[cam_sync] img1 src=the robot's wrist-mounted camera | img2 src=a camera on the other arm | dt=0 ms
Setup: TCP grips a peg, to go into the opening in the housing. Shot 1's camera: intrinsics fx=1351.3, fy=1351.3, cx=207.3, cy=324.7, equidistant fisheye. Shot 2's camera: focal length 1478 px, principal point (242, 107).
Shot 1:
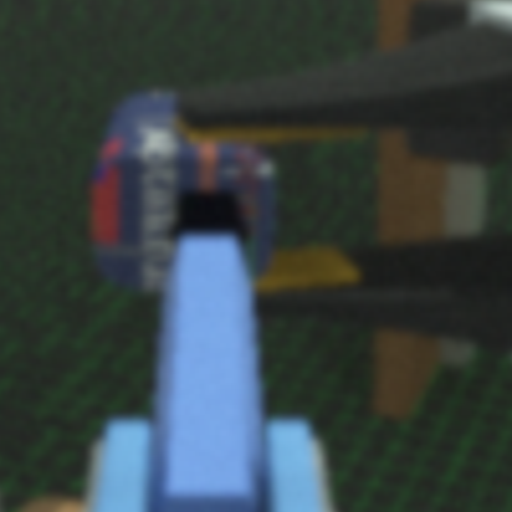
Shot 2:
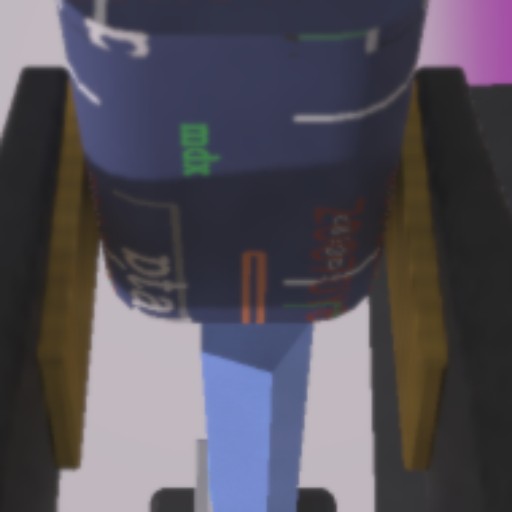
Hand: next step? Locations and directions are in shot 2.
It's lined up and straight, so guide it straight in.
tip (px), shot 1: (208, 271)
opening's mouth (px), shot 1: (208, 226)
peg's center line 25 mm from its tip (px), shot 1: (207, 325)
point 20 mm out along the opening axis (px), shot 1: (208, 260)
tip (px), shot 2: (252, 316)
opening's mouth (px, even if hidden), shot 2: (252, 218)
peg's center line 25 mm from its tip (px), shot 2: (251, 391)
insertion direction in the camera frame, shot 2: [0.00, -0.52, -0.85]
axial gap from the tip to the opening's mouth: 25.8 mm
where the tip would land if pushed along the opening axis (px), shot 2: (253, 218)
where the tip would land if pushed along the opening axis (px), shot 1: (208, 227)
